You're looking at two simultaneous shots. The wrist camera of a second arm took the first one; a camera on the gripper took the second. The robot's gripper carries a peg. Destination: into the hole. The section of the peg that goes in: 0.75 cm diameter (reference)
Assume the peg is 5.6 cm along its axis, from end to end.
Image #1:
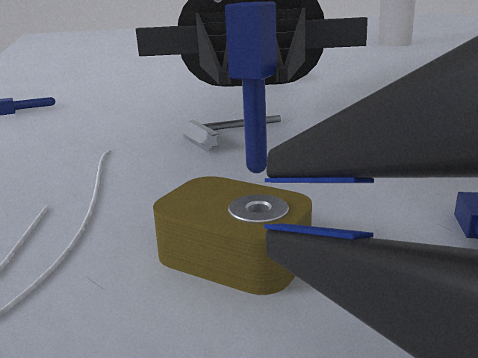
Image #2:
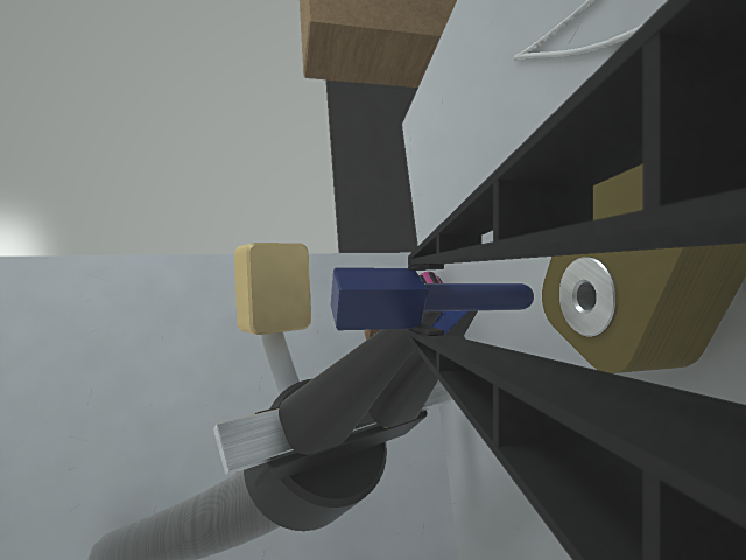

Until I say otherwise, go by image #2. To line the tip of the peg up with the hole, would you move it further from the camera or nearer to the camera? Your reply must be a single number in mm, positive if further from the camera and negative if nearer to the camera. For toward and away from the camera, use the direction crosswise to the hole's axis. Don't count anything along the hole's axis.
-2.9
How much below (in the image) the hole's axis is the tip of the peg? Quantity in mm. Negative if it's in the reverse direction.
-0.6
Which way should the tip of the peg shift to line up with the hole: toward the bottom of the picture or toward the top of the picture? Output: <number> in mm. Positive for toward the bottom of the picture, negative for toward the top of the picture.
0.6
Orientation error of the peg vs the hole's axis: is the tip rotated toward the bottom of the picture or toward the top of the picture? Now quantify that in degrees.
Down, 1.3 degrees
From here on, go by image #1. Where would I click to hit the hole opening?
[258, 206]
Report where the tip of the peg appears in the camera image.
[257, 172]
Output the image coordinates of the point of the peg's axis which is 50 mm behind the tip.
[251, 22]
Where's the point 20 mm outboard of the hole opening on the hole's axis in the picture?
[257, 155]
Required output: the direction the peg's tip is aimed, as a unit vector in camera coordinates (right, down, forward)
[0.05, 0.92, 0.39]
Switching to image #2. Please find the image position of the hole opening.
[583, 296]
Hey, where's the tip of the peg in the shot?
[531, 296]
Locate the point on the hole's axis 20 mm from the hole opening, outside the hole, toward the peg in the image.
[520, 299]
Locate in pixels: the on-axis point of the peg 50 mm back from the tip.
[357, 298]
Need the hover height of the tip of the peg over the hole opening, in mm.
14.7 mm
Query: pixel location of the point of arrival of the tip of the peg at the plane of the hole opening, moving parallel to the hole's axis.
[576, 294]
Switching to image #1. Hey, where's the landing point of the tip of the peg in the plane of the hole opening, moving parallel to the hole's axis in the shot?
[257, 210]
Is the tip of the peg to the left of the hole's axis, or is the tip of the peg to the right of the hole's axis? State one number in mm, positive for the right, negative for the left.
-0.4
